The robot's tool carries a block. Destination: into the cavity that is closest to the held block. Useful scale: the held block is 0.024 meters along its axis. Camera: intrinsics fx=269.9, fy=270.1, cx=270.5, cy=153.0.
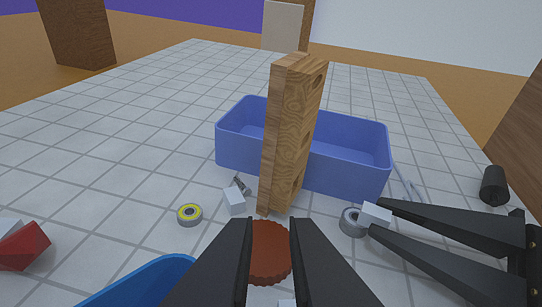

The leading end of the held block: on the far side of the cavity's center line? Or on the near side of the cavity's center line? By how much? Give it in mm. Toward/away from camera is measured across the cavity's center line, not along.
Can't tell exactly from this view: somewhere between 3.0 mm to the near side and 19.0 mm to the far side. I'd look again from closer, or from another side.

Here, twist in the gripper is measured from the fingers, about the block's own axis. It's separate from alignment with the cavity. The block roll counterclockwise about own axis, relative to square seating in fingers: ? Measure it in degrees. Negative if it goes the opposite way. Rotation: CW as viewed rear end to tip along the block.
-24

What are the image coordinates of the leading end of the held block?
x=360, y=211

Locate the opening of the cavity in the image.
x=296, y=185

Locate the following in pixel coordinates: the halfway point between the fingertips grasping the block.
x=373, y=215

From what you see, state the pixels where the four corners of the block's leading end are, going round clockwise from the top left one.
x=364, y=200, x=361, y=211, x=356, y=223, x=359, y=212

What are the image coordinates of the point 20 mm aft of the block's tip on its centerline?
x=383, y=220

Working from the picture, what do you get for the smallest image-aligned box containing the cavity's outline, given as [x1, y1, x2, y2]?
[290, 170, 301, 200]

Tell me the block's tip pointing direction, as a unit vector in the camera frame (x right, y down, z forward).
[-0.90, -0.32, 0.30]

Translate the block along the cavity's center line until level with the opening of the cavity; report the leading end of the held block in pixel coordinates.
x=295, y=186

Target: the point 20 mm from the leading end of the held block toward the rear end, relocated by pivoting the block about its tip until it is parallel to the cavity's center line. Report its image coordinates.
x=383, y=220
